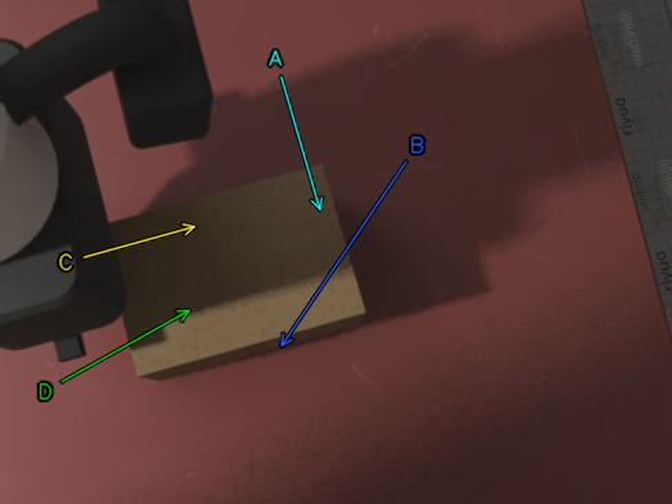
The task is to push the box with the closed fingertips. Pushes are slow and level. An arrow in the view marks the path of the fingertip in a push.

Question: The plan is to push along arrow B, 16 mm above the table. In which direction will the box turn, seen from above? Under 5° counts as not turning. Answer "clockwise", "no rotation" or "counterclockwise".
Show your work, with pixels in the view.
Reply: The push goes from (406, 161) to (281, 345).
In the view, it goes mostly down.
The center of mass is at (236, 278).
The push's line passes right of the center of mass.
Pushing down, right of the center of mass, turns it clockwise.
Answer: clockwise
